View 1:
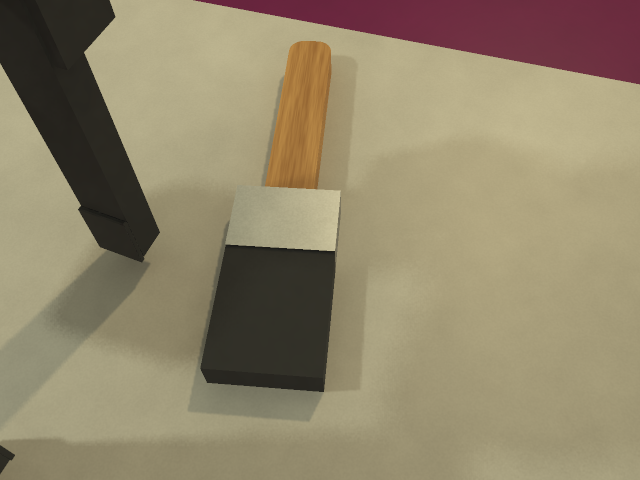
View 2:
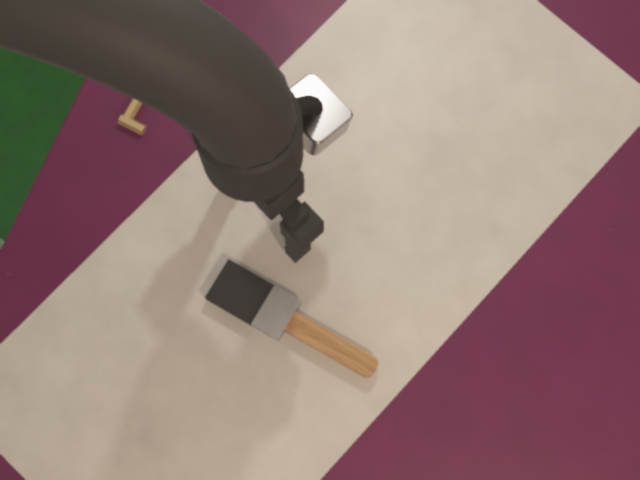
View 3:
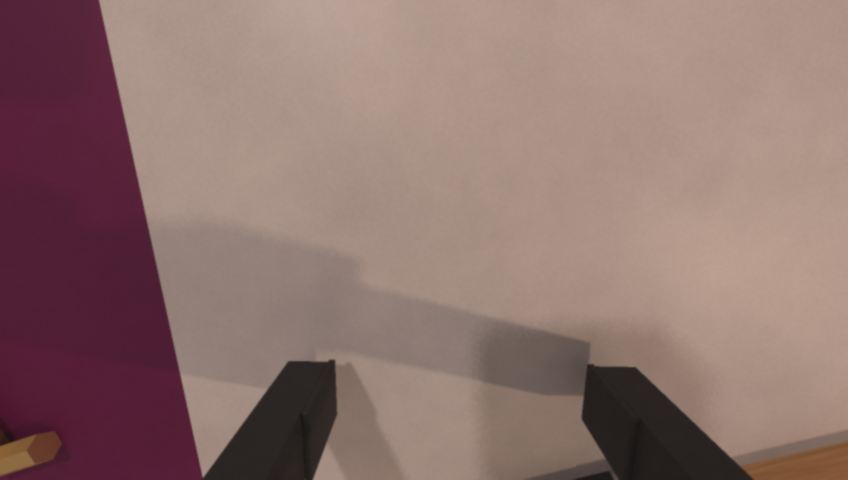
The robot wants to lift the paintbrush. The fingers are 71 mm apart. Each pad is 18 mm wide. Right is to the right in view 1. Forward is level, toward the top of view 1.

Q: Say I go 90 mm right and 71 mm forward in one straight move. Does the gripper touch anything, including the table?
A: Yes
